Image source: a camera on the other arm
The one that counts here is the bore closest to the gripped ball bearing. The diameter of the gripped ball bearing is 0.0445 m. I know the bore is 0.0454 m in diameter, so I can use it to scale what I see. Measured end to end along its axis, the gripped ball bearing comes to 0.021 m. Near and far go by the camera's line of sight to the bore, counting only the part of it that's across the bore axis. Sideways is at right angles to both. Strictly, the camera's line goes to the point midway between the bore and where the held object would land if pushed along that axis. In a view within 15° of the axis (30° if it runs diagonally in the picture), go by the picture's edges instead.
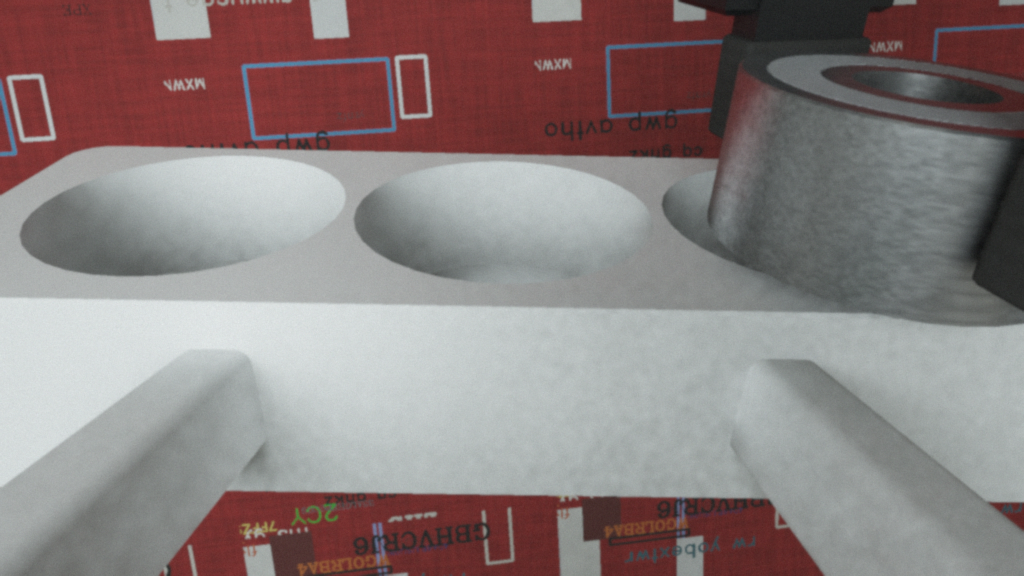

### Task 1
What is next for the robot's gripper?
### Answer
Shift the gripped ball bearing 8.7 mm to the left and 9.6 mm away from the viewer. Then push it straight in.

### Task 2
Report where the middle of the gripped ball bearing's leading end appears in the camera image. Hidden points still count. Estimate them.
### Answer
(871, 240)

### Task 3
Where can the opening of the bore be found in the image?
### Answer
(810, 217)

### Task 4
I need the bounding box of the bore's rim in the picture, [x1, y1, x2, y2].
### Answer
[662, 167, 976, 290]

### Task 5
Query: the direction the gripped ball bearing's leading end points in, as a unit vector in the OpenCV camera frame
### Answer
[-0.06, 0.87, 0.49]

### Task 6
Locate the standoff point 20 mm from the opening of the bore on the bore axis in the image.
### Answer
(843, 87)

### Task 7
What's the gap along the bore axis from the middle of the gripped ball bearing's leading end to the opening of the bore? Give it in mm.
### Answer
2.2 mm

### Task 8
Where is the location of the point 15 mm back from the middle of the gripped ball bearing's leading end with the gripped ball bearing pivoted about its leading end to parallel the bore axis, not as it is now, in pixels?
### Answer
(904, 134)

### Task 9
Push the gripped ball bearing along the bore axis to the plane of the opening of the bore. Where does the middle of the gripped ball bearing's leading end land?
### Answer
(866, 254)

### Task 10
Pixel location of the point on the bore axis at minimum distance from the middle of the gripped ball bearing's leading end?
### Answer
(813, 204)
